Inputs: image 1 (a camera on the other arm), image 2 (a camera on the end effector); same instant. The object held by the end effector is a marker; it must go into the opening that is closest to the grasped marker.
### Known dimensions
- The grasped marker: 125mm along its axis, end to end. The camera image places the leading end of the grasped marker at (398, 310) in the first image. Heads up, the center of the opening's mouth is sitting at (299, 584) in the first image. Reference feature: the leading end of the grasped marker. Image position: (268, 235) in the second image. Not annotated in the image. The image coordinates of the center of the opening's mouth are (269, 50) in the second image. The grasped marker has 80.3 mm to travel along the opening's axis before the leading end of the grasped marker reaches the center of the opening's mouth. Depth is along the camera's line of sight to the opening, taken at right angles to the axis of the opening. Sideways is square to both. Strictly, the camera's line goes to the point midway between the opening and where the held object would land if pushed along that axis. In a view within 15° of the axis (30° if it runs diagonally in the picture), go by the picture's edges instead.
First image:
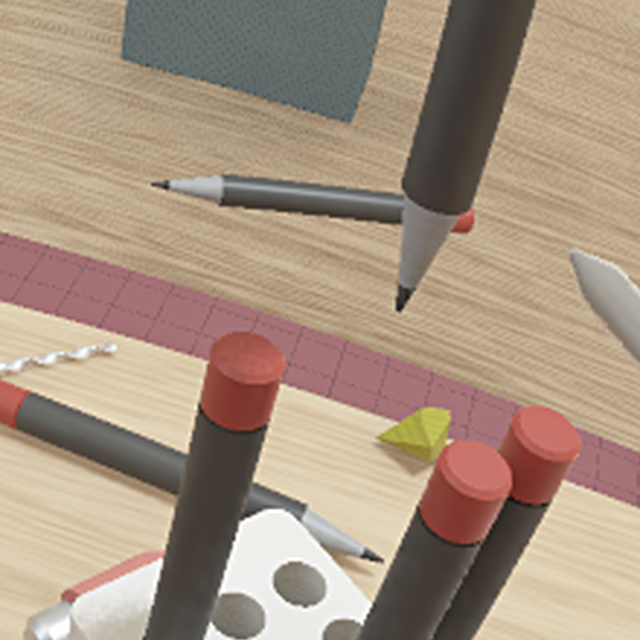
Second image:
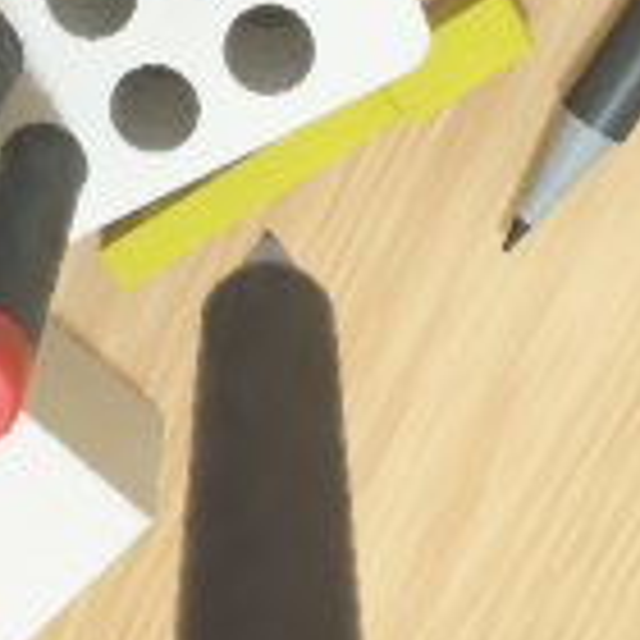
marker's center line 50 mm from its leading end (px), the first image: (474, 66)
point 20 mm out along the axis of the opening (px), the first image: (321, 527)
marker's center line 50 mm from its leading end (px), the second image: (268, 436)
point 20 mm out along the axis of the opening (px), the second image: (269, 86)
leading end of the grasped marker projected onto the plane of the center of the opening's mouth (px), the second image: (268, 49)
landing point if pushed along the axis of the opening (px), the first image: (299, 584)
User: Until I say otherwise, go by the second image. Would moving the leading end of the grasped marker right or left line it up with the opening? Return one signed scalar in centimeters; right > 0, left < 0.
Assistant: 0.01
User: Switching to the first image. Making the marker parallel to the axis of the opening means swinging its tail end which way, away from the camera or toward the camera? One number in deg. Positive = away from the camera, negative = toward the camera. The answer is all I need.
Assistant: 0
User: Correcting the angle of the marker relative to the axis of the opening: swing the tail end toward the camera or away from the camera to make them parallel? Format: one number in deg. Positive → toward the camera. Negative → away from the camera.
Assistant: 0
